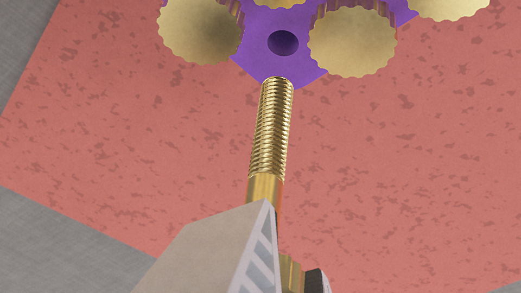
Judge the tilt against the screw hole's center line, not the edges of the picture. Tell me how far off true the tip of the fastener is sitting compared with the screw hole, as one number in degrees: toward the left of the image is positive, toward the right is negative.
2.2°
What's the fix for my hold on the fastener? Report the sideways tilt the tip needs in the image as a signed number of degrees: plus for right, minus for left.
2.2°
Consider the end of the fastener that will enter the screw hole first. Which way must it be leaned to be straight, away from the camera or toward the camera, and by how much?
Away from the camera, 3.0°
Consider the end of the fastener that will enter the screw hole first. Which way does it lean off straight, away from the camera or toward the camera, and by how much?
Toward the camera, 3.0°
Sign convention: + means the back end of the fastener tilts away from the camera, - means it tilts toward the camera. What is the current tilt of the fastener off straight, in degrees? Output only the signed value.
+3.0
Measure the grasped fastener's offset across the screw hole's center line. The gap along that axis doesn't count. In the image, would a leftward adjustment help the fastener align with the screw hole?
Yes
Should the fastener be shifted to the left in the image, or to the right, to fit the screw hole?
It should be shifted to the left.
